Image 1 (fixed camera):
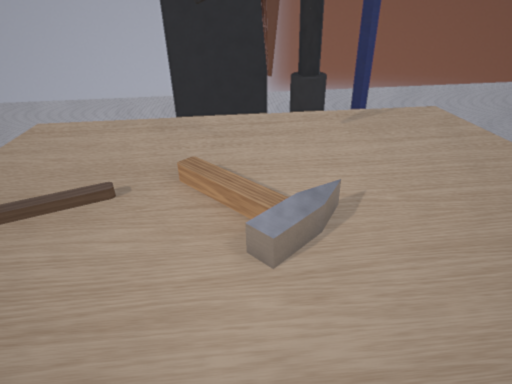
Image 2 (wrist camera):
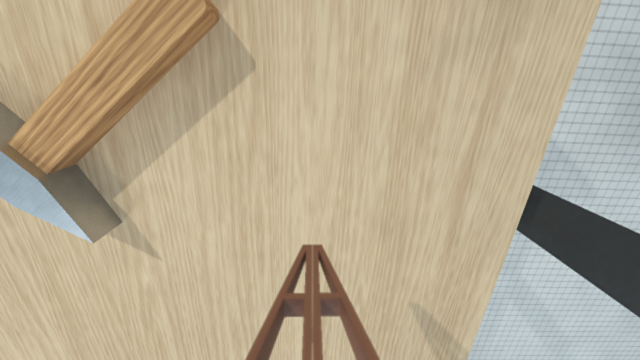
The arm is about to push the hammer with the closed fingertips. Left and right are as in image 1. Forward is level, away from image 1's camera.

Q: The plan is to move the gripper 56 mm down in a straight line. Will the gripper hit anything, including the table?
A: No.
